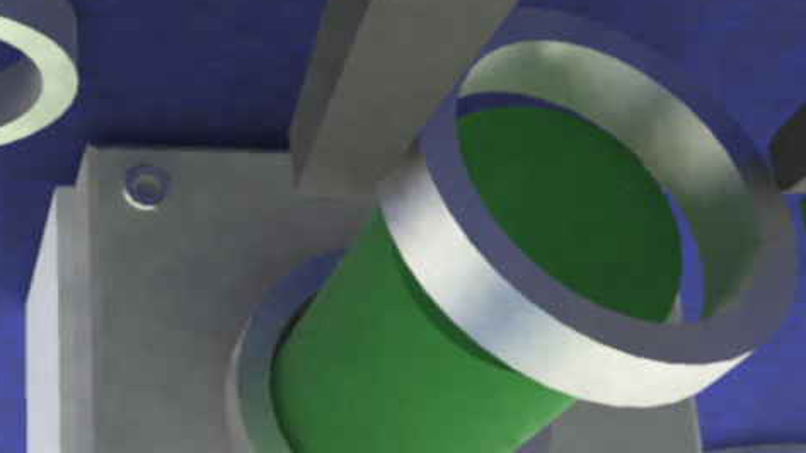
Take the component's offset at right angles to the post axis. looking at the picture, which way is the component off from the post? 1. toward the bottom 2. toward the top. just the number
1
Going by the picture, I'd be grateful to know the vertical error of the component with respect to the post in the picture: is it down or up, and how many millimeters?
Down, 1.0 mm
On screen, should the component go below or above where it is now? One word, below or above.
above
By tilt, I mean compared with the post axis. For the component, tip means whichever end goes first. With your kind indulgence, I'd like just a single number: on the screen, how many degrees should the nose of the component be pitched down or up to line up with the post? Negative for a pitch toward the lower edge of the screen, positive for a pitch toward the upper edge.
+12.1°
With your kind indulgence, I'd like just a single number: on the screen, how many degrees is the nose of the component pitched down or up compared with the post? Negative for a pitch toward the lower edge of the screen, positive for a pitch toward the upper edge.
-12.1°
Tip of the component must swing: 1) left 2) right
2
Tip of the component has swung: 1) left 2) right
1
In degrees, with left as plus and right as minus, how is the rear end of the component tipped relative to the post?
-15.8°
